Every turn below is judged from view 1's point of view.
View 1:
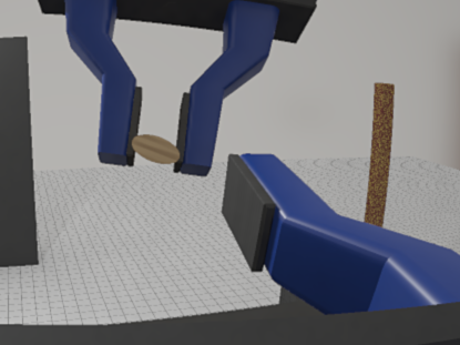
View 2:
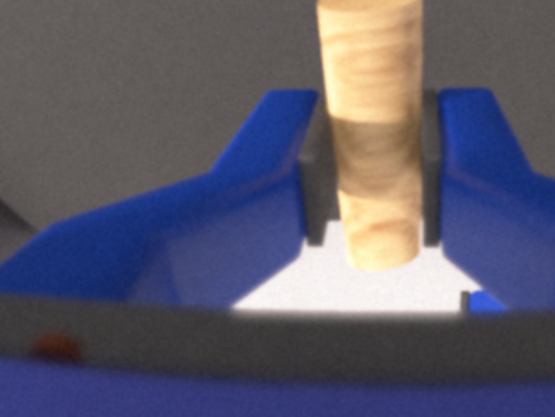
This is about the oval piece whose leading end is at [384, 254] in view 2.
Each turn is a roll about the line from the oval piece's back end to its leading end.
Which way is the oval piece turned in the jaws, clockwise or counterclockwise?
clockwise

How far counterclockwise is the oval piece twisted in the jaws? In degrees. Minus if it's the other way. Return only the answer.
-12.7
